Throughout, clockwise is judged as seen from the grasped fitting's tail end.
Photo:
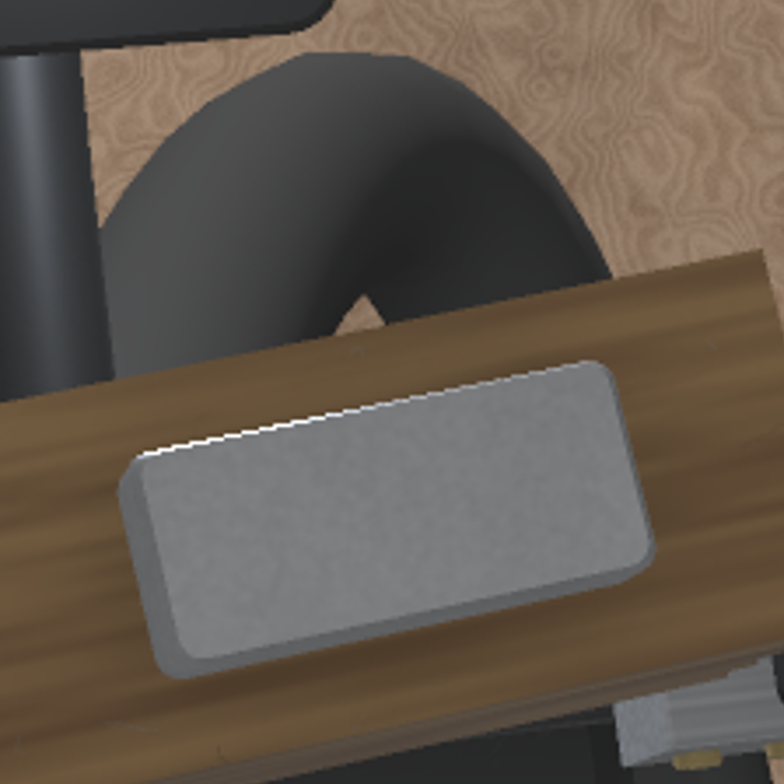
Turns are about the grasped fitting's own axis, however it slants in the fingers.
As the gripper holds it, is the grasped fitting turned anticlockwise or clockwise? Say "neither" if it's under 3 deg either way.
clockwise

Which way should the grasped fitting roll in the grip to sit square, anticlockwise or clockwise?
anticlockwise
